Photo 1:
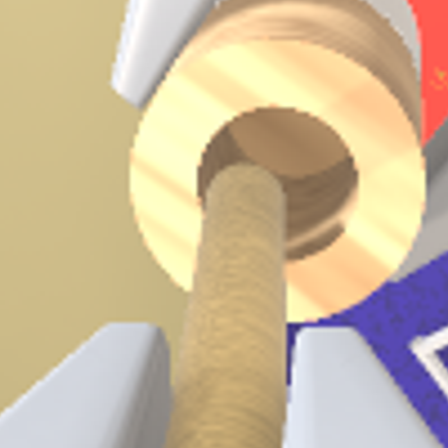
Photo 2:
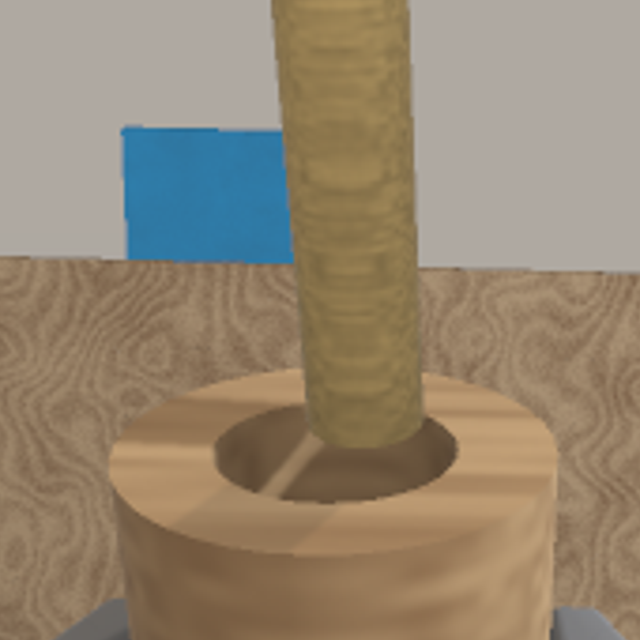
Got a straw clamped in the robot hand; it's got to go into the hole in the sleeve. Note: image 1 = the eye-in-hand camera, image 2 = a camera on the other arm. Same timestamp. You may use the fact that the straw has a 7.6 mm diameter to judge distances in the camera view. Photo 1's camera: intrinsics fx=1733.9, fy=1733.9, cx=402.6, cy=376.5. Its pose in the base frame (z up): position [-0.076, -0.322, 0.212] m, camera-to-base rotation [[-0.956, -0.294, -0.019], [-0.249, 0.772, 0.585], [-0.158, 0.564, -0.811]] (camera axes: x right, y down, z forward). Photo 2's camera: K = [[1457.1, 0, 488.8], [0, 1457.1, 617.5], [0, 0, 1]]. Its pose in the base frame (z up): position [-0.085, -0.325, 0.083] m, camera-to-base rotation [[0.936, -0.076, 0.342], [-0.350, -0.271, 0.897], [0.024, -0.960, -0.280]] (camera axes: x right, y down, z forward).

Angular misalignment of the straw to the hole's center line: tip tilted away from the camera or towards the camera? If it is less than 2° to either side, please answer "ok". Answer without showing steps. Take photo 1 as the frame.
Away
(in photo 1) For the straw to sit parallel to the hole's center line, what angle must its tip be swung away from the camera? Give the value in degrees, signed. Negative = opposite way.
-4.4
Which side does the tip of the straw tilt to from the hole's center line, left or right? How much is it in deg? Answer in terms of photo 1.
2.8° left
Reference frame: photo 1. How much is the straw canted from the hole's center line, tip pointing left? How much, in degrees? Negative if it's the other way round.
2.8
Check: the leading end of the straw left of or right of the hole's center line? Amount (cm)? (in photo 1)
0.26 cm left
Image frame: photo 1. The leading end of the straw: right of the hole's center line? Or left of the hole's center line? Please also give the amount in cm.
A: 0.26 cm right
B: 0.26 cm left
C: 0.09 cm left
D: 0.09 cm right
B
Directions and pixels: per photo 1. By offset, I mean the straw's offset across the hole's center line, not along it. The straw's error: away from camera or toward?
Away from the camera.
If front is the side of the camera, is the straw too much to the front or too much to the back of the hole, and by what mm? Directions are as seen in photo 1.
Too much to the back, 2.2 mm.
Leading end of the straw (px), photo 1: [245, 202]
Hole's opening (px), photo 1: [277, 185]
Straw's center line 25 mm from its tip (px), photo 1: [239, 274]
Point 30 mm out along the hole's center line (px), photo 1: [252, 293]
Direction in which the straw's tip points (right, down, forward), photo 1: [-0.07, -0.33, 0.94]
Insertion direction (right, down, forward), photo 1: [0.00, -0.39, 0.92]
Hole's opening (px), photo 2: [336, 448]
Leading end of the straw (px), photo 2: [365, 419]
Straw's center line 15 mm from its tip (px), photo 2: [352, 196]
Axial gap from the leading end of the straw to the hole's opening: 0.08 cm
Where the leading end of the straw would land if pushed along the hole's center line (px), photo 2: [366, 430]
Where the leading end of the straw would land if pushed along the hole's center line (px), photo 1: [245, 199]
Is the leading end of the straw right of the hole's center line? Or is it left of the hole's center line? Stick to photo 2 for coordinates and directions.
Right
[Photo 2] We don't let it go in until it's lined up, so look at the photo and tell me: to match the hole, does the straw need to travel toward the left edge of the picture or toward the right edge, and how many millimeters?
Toward the left edge, 2.0 mm
